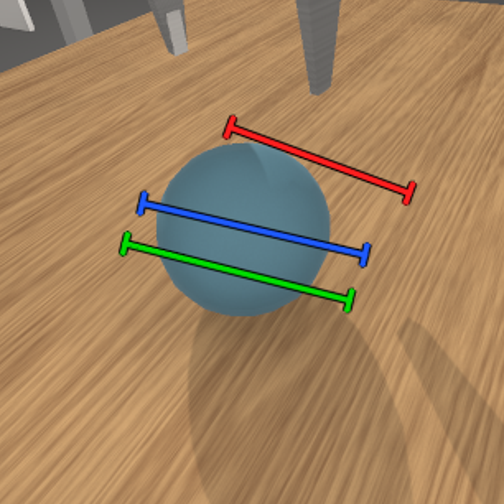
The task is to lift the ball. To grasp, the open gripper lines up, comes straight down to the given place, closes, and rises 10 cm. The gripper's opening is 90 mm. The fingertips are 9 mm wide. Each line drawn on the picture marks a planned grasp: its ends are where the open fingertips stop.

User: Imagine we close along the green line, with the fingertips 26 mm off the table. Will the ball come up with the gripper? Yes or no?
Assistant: Yes
